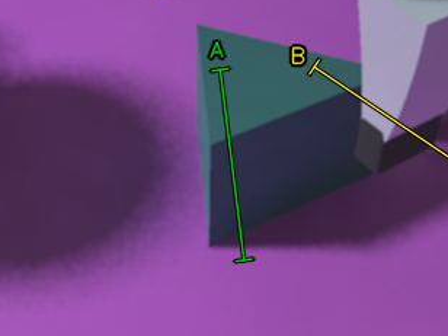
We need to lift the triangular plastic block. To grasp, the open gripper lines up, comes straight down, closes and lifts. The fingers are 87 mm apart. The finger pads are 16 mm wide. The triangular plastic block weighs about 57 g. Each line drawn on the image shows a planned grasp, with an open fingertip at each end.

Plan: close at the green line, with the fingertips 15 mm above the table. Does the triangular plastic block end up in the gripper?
Yes
